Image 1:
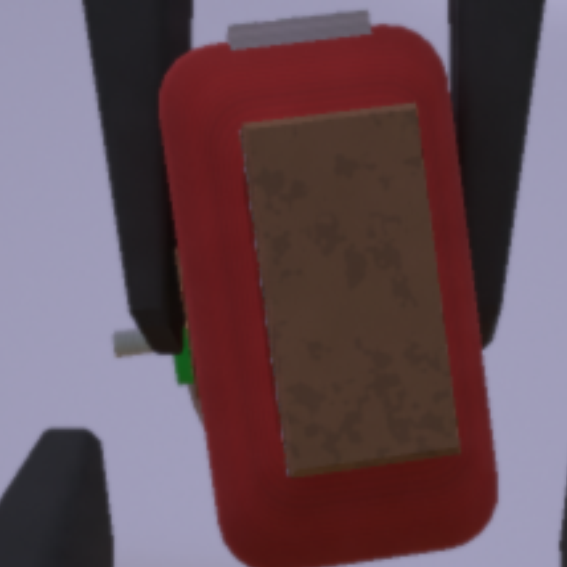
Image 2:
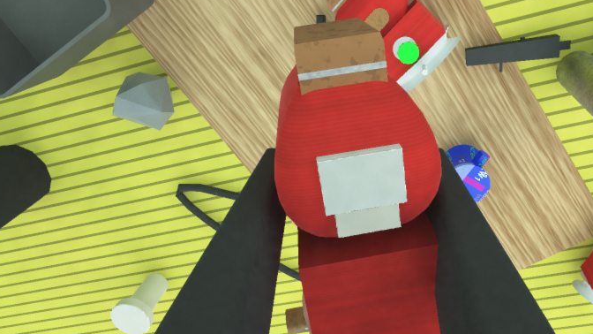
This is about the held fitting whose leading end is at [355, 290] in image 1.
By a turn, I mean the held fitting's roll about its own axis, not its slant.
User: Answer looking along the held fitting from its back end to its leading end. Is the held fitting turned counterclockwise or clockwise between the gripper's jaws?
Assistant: clockwise
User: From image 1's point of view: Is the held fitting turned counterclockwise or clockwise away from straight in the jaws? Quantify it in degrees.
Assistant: 7 degrees counterclockwise
